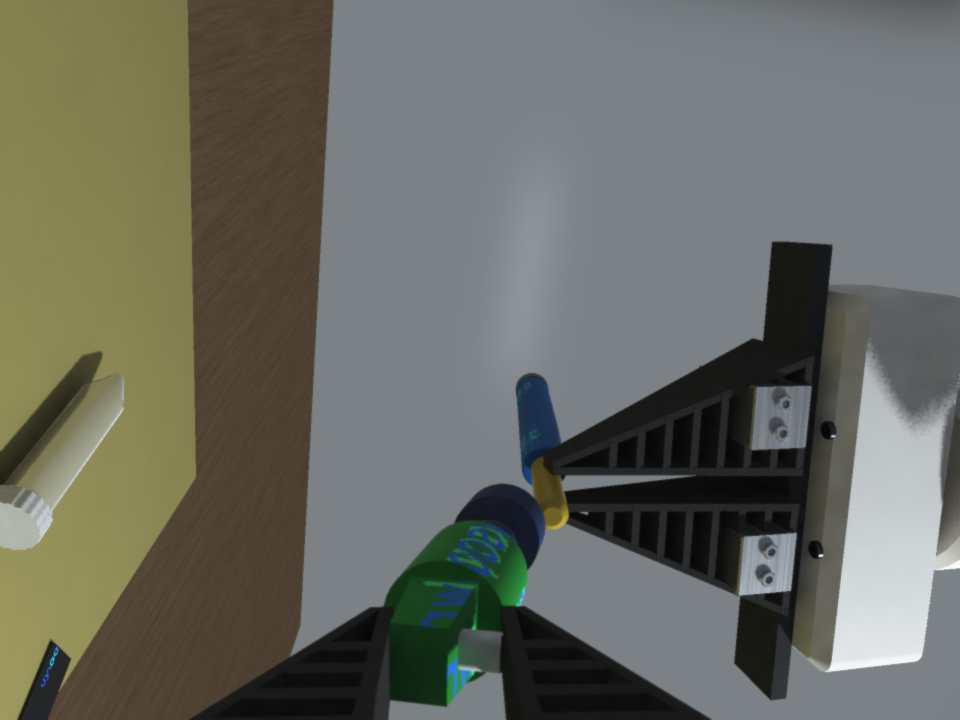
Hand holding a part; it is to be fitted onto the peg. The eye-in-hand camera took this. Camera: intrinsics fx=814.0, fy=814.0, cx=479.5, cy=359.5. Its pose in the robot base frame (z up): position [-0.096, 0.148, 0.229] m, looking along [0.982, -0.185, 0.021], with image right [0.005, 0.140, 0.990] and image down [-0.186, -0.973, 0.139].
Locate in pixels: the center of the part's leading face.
[504, 524]

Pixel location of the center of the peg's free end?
[552, 516]

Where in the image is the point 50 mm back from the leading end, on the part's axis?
[458, 599]

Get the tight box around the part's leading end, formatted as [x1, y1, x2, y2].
[464, 483, 545, 564]

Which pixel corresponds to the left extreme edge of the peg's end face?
[542, 517]

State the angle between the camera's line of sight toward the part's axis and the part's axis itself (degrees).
18 degrees

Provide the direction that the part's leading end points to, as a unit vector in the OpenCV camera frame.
[0.19, -0.06, 0.98]

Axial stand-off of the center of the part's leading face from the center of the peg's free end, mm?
7.2 mm

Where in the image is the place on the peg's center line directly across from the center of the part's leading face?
[554, 527]

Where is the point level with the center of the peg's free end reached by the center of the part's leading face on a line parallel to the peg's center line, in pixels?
[504, 513]

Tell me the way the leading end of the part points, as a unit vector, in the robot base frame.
[0.98, -0.09, 0.20]

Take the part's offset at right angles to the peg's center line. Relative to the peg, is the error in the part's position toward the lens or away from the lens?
Toward the lens

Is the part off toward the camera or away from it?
toward

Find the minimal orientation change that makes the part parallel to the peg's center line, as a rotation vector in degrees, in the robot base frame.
[0, 10, 5]

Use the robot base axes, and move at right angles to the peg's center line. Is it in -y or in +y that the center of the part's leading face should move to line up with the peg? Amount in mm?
+y, 0.9 mm

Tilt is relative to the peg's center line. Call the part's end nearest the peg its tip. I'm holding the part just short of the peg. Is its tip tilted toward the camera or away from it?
Away from the camera.

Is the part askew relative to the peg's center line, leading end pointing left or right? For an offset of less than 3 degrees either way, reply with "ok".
right

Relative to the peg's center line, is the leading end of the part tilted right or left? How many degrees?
right, 9 degrees
